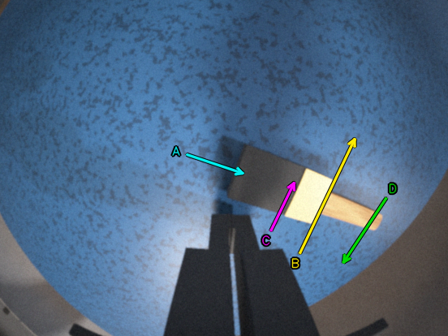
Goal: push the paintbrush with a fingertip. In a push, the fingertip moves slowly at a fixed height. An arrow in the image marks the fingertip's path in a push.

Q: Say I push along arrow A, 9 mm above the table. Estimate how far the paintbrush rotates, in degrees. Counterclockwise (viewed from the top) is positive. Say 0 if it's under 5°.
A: 0
